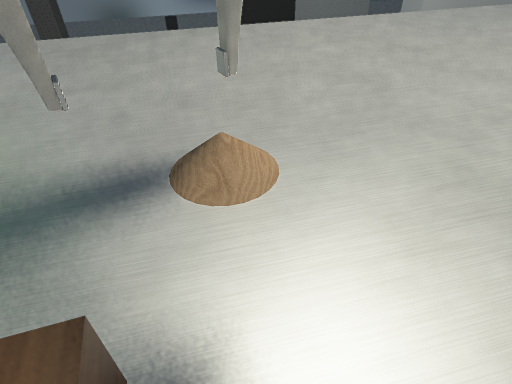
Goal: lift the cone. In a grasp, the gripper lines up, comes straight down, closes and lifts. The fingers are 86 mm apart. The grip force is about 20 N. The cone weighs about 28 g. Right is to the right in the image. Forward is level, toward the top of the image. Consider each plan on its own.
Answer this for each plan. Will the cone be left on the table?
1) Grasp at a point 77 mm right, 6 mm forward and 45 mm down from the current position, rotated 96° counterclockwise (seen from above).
Yes.
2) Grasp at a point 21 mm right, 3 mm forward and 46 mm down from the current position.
Yes.
